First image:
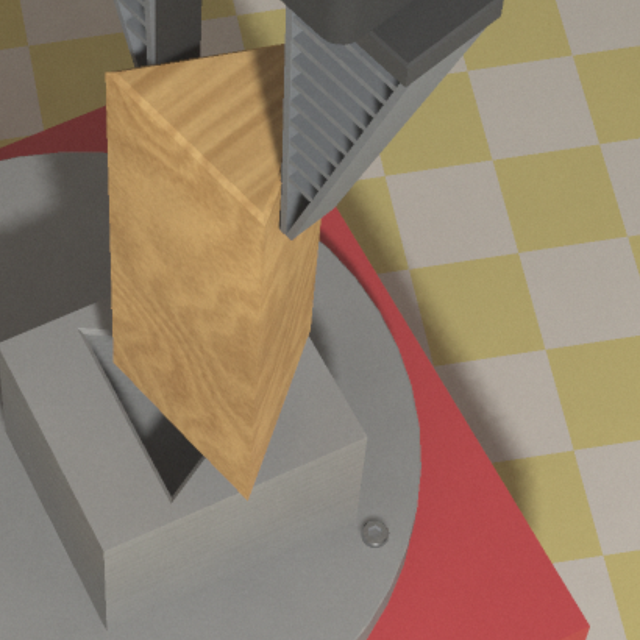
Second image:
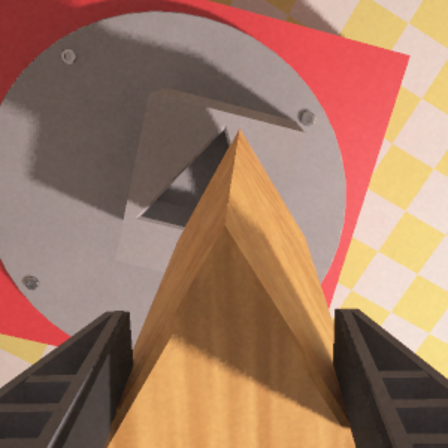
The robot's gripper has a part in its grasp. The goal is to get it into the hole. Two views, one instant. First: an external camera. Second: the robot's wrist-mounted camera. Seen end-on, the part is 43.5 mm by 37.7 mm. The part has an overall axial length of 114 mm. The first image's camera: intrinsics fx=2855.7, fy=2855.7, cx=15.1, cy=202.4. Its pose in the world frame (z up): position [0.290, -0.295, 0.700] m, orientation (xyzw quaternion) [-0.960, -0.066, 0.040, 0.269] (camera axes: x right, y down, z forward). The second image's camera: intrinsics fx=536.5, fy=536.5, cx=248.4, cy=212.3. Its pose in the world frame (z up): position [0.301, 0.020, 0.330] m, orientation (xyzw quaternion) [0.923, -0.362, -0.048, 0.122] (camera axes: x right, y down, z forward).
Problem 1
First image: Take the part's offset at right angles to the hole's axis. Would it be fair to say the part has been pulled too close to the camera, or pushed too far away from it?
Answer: pulled
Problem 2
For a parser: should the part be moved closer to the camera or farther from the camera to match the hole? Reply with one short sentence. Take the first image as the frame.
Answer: It should be moved farther from the camera.
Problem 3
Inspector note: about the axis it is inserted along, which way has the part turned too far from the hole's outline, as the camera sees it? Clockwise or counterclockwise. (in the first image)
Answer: counterclockwise
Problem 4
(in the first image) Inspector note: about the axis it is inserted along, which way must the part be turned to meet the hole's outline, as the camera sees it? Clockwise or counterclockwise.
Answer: clockwise
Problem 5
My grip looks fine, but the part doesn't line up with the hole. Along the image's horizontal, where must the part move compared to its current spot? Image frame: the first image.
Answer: To the left of it.
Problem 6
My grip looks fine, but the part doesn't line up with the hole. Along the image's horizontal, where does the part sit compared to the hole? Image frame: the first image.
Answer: To the right of it.
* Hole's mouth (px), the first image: [179, 389]
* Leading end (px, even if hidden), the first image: [223, 399]
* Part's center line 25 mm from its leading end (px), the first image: [226, 343]
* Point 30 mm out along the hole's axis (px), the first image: [180, 323]
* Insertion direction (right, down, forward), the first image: [0.04, 0.52, 0.85]
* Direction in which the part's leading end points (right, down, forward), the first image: [0.04, 0.52, 0.85]
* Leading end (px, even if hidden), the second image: [241, 201]
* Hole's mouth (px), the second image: [207, 198]
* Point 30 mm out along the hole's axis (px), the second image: [200, 221]
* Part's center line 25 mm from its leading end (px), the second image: [239, 222]
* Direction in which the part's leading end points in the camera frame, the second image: [0.00, -0.26, 0.97]
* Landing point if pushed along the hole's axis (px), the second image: [241, 194]
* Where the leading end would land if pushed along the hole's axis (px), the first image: [222, 424]
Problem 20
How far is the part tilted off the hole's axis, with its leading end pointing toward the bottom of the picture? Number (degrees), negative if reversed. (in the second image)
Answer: 0
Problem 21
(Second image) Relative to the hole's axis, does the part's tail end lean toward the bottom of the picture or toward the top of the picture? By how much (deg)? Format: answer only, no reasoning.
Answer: 0 deg
